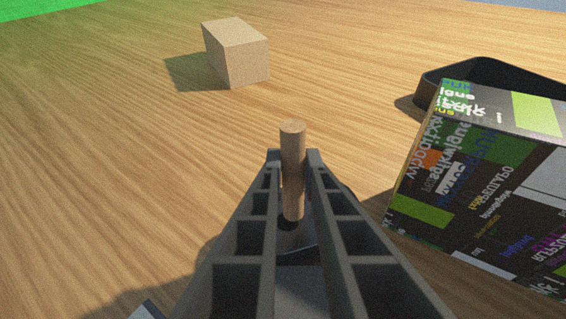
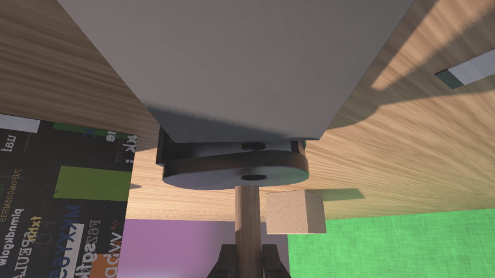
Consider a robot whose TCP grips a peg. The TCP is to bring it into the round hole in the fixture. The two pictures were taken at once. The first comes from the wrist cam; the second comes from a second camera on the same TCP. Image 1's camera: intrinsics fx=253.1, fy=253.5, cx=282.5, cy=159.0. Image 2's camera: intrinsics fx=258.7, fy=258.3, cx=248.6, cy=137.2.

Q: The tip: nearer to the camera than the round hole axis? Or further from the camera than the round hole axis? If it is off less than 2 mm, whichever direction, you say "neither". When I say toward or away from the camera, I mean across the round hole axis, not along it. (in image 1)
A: further
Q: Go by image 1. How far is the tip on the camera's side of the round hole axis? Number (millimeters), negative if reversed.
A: -3
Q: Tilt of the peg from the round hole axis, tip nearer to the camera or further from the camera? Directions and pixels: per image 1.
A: nearer
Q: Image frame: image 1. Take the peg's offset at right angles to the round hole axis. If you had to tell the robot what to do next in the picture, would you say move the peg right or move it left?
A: I'd say move it left.
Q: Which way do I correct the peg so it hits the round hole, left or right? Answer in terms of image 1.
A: left
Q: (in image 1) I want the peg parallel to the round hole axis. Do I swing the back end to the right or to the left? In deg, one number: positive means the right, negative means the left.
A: +1
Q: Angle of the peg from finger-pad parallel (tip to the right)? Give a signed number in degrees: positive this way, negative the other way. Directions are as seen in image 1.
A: +2
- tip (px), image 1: (293, 213)
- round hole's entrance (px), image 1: (287, 221)
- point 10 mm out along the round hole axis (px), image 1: (287, 211)
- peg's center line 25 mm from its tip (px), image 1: (293, 181)
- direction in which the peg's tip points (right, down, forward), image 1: [0.03, 0.77, 0.63]
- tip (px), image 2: (246, 186)
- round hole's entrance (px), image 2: (254, 177)
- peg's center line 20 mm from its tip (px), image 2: (248, 230)
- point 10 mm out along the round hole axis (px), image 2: (254, 199)
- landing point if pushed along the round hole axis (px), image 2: (246, 179)
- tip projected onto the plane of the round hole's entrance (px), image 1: (293, 216)
